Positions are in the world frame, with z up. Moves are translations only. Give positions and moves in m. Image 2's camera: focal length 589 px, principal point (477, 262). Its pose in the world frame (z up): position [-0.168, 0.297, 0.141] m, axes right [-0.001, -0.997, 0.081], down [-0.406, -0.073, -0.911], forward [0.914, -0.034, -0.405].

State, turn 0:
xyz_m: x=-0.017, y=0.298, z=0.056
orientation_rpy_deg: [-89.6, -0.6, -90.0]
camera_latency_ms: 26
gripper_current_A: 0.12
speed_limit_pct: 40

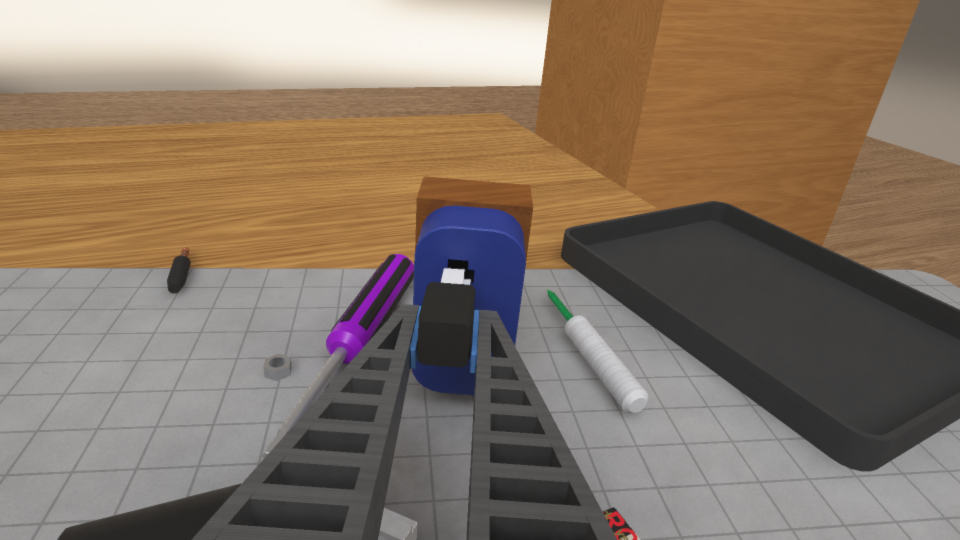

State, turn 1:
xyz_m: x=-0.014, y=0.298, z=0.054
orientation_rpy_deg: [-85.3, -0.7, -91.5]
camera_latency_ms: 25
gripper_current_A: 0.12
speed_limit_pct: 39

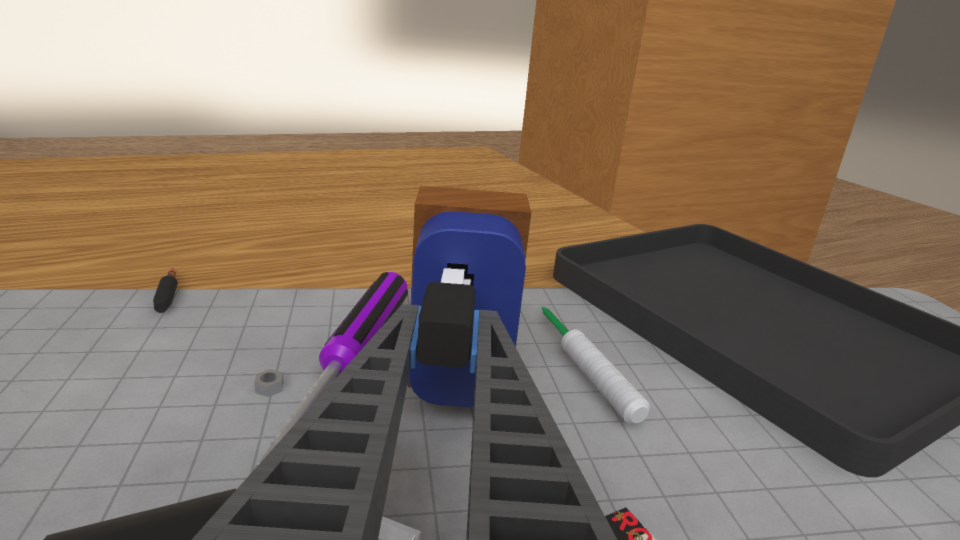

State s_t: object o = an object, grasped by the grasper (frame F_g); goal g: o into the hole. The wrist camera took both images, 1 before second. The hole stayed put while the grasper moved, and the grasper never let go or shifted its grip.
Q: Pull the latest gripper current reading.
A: 0.12 A
